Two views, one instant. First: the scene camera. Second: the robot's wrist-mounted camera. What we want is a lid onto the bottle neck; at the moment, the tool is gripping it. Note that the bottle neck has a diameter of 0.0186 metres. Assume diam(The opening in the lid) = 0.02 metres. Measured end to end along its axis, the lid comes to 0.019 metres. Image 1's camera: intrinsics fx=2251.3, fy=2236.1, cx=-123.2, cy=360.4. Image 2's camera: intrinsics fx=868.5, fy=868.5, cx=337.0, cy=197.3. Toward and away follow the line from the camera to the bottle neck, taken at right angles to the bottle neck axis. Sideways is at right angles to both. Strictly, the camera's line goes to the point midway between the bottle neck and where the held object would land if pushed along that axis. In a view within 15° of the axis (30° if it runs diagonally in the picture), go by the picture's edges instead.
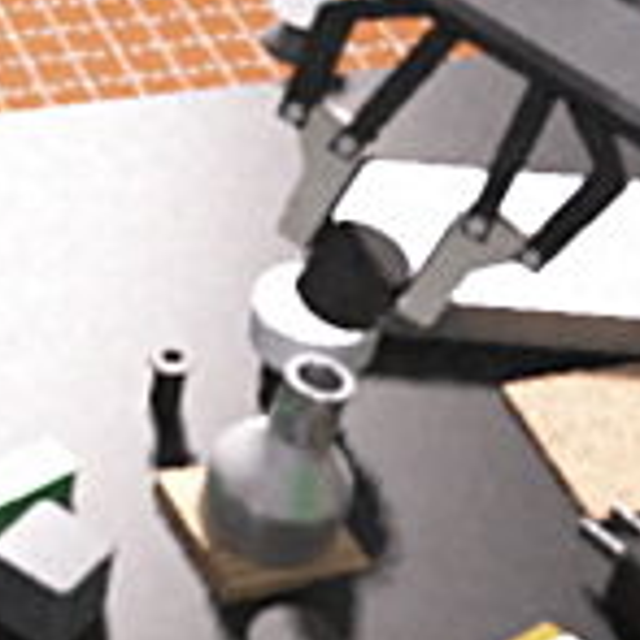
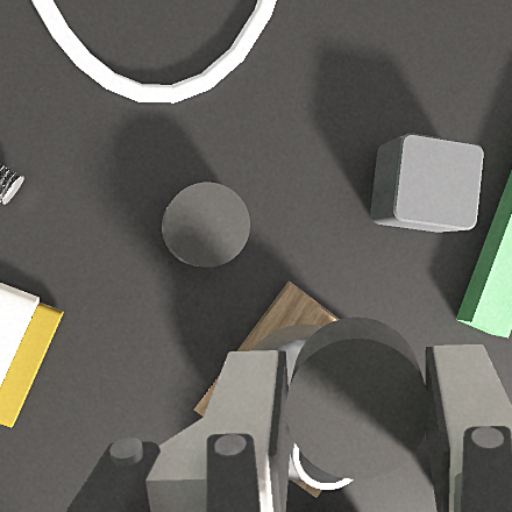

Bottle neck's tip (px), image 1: [320, 377]
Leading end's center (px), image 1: [335, 301]
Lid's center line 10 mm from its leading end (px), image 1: [353, 274]
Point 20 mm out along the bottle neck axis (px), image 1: [342, 322]
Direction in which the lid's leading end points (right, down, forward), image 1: [-0.32, 0.68, 0.66]
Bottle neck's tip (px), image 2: [329, 453]
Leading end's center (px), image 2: [356, 379]
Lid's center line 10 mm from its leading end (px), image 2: [357, 394]
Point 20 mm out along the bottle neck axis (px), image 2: [342, 483]
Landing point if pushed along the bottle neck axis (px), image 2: [323, 332]
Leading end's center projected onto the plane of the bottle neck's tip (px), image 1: [283, 432]
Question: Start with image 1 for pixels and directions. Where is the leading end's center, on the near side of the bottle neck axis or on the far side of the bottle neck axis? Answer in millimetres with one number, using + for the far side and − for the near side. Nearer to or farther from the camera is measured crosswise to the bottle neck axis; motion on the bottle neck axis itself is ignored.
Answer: -29.8
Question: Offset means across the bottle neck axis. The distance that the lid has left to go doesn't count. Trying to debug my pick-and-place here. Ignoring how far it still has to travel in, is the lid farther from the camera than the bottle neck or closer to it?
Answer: Closer
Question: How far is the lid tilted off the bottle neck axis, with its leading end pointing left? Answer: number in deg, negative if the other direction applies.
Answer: 9.5
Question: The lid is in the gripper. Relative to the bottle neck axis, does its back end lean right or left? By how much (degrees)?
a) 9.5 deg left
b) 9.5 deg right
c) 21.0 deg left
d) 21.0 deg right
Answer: b
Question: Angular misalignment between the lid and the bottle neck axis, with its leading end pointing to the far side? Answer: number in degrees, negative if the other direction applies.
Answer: 1.0
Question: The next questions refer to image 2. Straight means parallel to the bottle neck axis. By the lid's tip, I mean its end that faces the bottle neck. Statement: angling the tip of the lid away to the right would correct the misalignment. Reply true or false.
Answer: false
